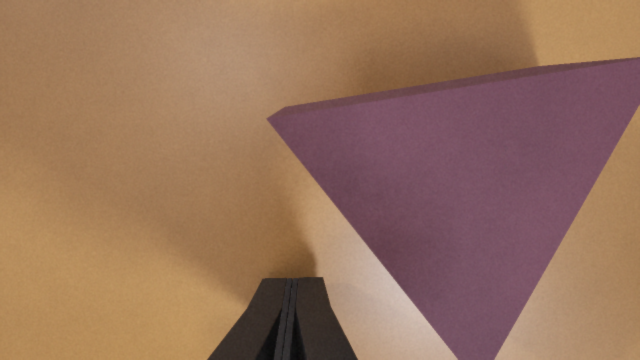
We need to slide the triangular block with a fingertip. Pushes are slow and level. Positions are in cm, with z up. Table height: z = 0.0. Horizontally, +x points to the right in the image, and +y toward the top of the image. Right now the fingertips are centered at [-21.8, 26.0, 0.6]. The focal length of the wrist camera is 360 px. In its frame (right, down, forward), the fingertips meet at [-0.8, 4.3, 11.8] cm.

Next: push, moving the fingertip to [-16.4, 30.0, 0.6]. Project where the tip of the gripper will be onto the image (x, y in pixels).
[473, 191]

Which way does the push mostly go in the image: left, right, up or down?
right

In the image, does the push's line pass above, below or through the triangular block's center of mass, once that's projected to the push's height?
Below it

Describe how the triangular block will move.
It slides, and turns counterclockwise by about 55° (seen from above).
